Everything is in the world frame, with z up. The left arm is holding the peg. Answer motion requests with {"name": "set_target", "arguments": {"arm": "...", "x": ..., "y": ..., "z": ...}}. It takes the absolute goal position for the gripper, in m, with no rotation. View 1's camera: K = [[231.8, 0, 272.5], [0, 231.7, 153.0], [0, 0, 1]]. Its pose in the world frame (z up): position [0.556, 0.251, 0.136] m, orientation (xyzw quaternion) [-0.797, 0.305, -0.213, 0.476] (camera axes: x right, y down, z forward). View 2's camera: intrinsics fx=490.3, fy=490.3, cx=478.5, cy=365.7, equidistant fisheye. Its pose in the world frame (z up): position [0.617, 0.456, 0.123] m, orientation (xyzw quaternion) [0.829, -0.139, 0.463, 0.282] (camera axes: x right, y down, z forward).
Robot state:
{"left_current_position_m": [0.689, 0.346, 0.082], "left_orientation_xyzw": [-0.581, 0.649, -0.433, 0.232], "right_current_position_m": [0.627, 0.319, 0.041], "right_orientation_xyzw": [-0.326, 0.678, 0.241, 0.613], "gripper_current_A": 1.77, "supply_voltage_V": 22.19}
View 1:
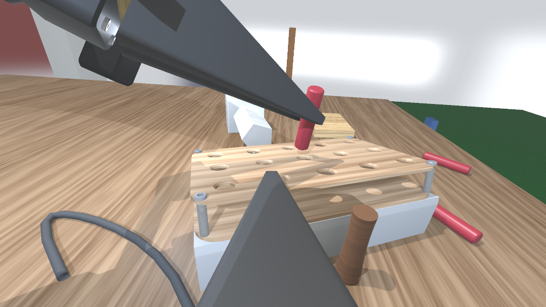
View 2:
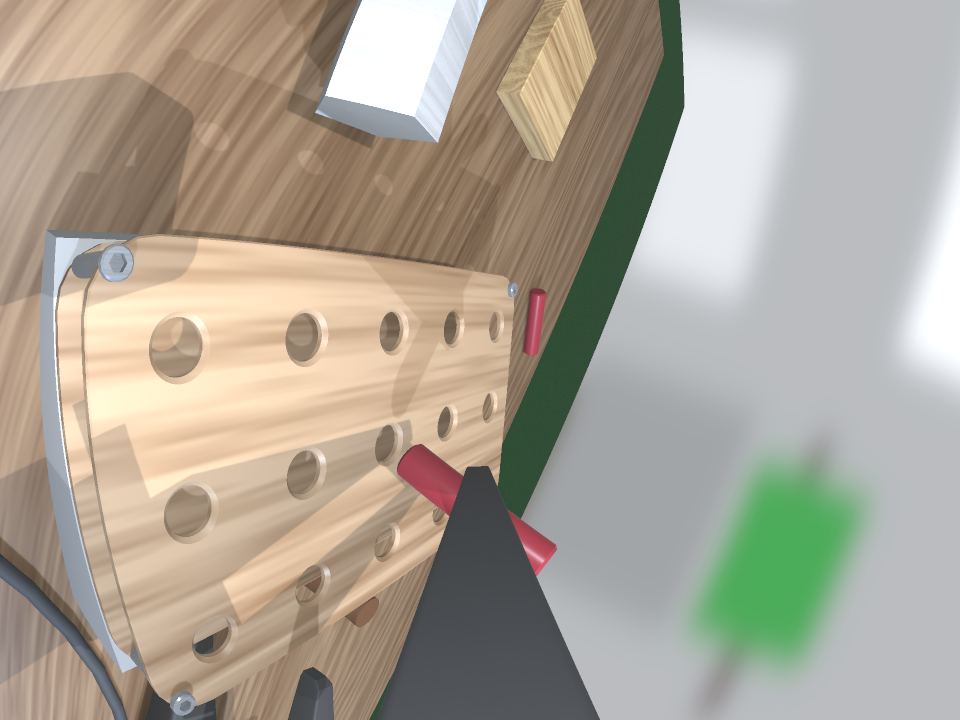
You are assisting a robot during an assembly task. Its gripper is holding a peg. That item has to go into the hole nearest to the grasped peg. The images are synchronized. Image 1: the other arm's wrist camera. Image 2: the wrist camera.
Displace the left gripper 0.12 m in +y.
{"name": "set_target", "arguments": {"arm": "left", "x": 0.689, "y": 0.466, "z": 0.082}}
